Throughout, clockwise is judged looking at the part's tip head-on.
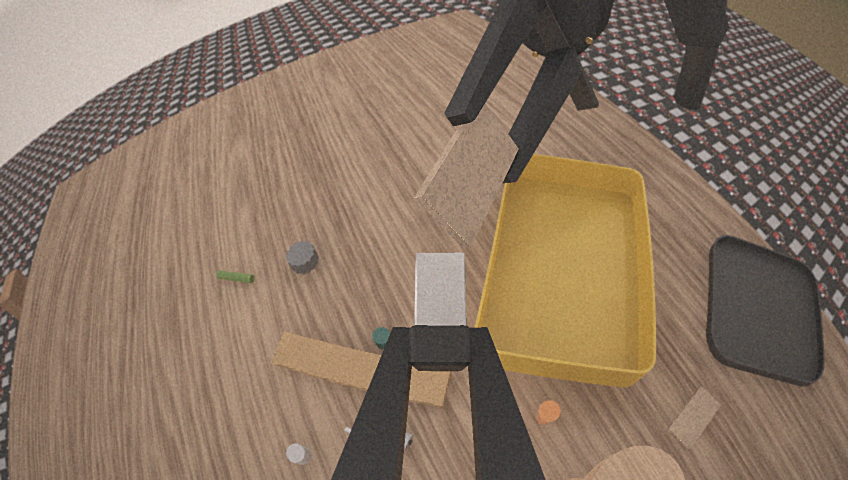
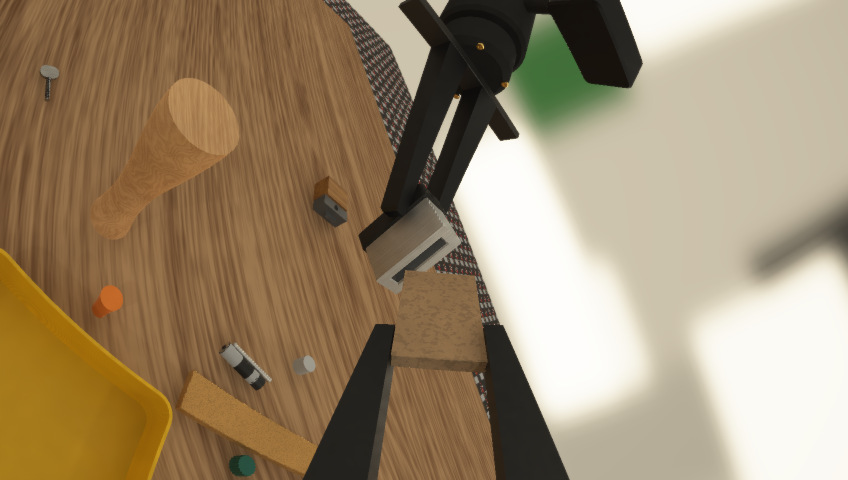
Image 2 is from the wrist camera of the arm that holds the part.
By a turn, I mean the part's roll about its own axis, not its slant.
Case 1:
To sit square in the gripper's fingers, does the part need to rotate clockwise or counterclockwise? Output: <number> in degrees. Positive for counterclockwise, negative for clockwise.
-5
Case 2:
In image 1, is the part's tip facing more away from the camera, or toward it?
toward
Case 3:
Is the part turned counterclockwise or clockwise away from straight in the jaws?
counterclockwise
